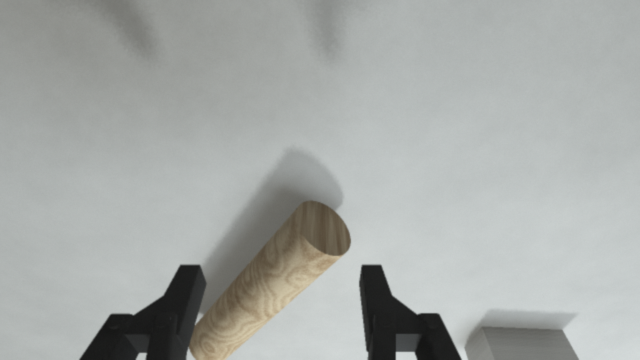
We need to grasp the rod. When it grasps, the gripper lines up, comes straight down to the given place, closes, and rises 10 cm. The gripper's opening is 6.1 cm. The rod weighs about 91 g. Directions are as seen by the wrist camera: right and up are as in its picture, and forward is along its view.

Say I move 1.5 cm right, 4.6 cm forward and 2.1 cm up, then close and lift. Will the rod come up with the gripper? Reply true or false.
false
